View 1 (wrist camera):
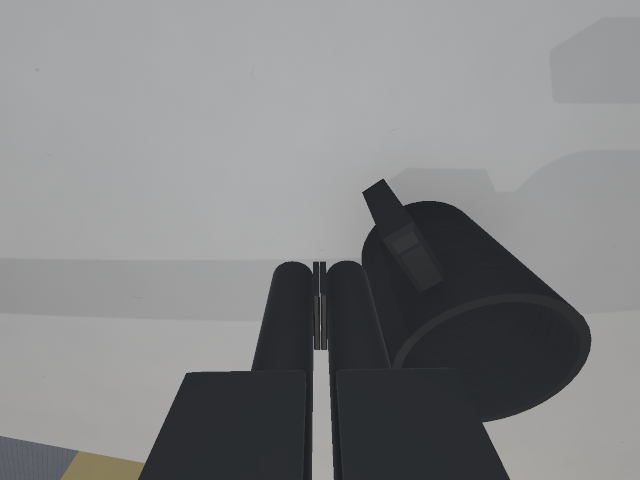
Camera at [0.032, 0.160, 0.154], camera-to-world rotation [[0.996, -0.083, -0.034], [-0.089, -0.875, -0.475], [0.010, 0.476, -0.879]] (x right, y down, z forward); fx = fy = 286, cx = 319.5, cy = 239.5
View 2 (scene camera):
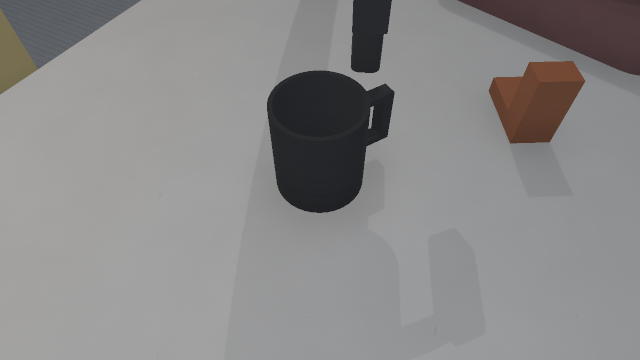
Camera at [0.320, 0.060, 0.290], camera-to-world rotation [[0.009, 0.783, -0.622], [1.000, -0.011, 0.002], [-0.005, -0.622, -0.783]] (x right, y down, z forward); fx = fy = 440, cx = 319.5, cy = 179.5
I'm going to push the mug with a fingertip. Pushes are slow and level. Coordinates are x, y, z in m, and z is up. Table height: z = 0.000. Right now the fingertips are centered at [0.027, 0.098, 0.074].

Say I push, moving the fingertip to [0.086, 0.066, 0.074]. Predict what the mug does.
It slides along with almost no turn.

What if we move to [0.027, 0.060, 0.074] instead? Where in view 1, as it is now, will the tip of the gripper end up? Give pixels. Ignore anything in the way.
[328, 361]

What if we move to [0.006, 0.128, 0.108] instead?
[200, 282]
